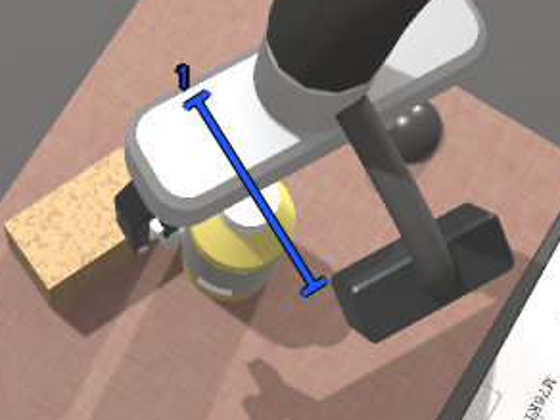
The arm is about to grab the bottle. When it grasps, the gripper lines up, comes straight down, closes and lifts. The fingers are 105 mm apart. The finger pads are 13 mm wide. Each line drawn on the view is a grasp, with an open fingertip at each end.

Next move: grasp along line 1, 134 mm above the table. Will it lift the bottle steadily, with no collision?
No
